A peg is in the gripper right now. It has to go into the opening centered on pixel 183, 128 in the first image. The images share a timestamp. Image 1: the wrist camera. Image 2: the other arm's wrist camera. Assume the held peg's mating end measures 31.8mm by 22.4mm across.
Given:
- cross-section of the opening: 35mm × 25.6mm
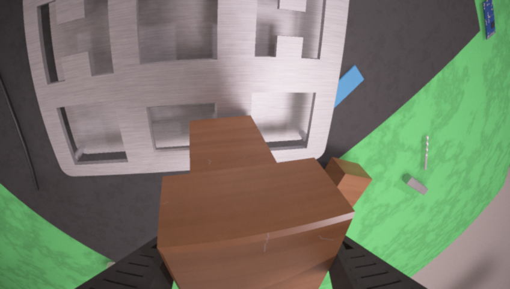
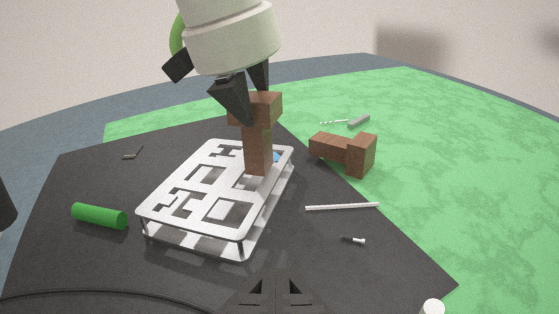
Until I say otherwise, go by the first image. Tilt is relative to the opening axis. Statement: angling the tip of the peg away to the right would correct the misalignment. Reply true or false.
true
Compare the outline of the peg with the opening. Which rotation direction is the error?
Counterclockwise
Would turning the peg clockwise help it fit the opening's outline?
Yes.
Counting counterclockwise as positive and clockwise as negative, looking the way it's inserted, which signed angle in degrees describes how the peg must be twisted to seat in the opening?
-1.6°
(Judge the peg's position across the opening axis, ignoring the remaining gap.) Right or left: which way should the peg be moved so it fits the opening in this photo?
left
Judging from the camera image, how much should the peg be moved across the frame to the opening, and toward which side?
20.5 mm toward the left
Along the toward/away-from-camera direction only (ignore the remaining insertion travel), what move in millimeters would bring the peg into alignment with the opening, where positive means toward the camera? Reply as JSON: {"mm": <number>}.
{"mm": 3.8}
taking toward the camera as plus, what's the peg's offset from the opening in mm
-3.8 mm
